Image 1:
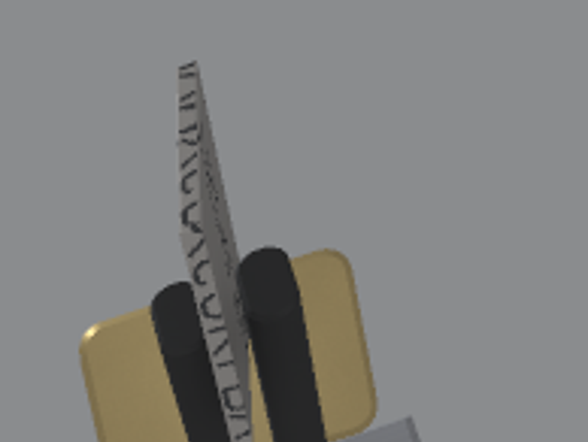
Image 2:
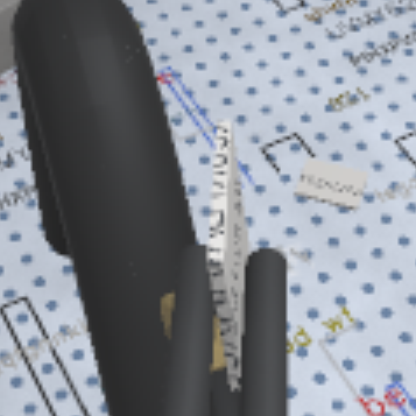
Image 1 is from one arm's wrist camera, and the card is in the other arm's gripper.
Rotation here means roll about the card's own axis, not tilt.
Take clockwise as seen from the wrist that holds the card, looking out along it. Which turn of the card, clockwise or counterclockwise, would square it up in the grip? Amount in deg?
Clockwise, 9°
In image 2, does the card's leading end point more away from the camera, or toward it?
Away
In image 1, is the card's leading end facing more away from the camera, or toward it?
Toward
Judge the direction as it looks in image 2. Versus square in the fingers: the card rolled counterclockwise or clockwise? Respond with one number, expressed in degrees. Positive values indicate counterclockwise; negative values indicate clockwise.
9
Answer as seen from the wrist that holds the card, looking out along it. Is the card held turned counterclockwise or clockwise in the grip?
Counterclockwise
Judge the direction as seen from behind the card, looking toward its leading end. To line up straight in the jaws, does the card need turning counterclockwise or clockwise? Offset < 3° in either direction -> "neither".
Clockwise
